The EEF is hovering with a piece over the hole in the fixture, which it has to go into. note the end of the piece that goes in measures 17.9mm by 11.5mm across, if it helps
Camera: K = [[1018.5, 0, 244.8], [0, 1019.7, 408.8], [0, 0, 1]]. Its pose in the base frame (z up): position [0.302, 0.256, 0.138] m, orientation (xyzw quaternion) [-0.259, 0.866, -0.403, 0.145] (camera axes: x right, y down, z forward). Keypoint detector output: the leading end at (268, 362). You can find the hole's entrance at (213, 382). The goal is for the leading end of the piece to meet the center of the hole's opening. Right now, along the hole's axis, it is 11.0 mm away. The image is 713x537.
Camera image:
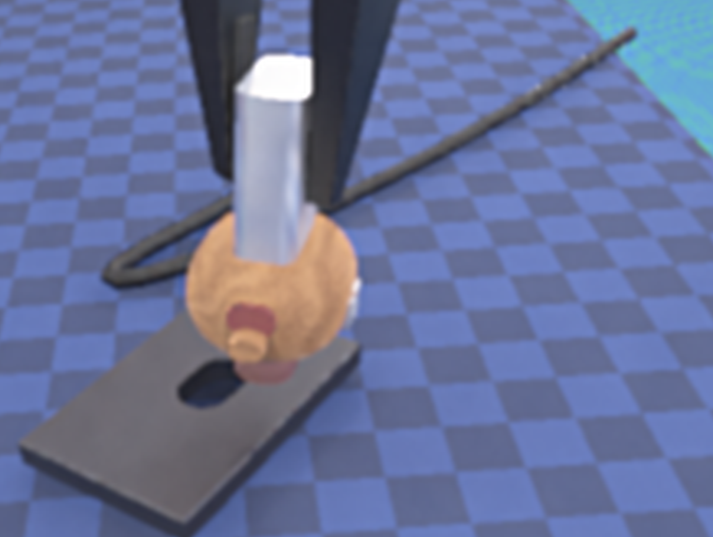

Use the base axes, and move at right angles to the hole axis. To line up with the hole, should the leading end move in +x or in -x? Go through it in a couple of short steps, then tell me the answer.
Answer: Move right ≈ -11.3 mm, along [-0.80, -0.60, 0.00]
Move away from the camera ≈ 8.8 mm, along [0.60, -0.80, 0.00]
x: -11.3 × -0.8 + 8.8 × 0.6 = 14.3 mm
Final answer: +x

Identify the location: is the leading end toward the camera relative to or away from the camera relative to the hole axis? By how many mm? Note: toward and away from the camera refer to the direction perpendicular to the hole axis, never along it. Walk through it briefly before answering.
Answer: Leading end at (268, 362), hole at (213, 382)
Gap along the axis ≈ 11.0 mm
Pushed straight in, it lands at (270, 406)
Its miss has a component of 26.7 px toward the camera
Scale that way ≈ 3.03 px/mm
Offset = 26.7 / 3.03 = 8.8 mm
Final answer: toward, 8.8 mm

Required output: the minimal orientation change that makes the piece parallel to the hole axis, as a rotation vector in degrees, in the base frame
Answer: [-7, 0, 0]

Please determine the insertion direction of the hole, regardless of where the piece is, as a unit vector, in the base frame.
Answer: [0.00, 0.00, -1.00]

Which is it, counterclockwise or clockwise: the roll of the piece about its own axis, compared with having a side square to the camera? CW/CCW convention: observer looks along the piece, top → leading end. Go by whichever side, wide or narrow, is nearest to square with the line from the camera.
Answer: clockwise

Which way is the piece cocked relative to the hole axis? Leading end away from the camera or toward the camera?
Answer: toward

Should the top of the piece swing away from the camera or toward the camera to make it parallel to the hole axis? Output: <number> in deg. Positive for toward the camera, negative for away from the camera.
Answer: 5

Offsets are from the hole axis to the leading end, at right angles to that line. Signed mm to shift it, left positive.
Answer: 11.3 mm

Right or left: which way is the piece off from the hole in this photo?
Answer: It's off to the right.

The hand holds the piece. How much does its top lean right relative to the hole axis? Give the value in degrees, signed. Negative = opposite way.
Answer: 4

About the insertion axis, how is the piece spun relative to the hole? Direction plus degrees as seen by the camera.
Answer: CCW 21°

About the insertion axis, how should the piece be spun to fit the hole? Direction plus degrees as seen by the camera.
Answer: CW 21°

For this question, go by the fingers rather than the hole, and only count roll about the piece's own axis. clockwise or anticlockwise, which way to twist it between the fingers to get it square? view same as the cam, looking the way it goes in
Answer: clockwise

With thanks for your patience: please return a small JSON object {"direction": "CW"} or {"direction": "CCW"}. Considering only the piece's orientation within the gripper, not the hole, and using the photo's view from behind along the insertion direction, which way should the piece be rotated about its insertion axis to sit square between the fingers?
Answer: {"direction": "CW"}
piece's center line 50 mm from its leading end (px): (281, 106)
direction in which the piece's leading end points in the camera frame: [-0.03, 0.83, 0.56]
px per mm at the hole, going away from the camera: 2.9
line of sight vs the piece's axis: 59°
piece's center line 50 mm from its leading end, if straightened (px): (259, 116)
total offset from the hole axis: 14.3 mm
